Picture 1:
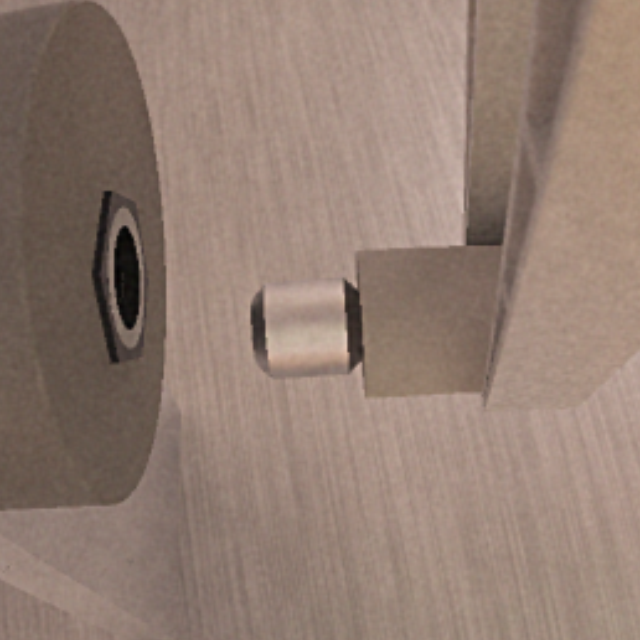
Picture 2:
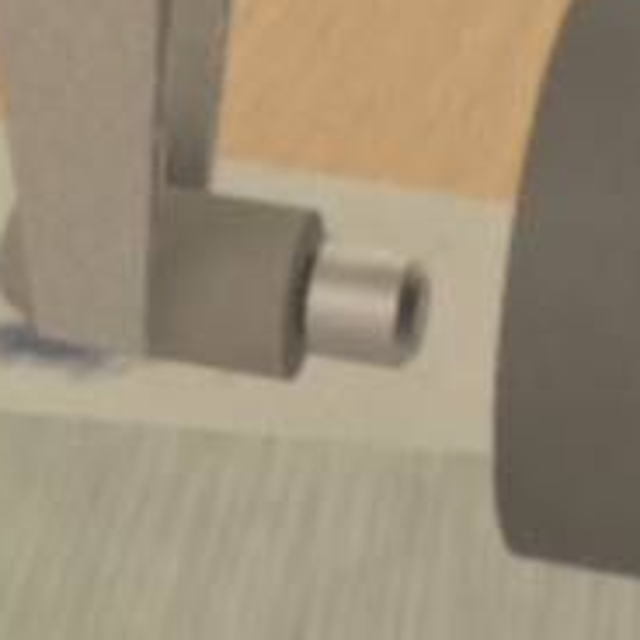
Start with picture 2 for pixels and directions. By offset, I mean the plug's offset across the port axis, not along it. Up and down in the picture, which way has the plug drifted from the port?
Down

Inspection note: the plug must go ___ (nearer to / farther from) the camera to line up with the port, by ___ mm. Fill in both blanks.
Nearer to, 8.3 mm

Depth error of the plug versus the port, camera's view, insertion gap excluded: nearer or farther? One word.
farther

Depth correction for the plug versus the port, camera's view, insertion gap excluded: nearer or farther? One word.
nearer

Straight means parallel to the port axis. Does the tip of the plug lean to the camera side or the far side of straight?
It leans to the far side, by 2°.

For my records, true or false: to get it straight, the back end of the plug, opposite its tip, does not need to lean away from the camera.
False

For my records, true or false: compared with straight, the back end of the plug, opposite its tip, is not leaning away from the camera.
True
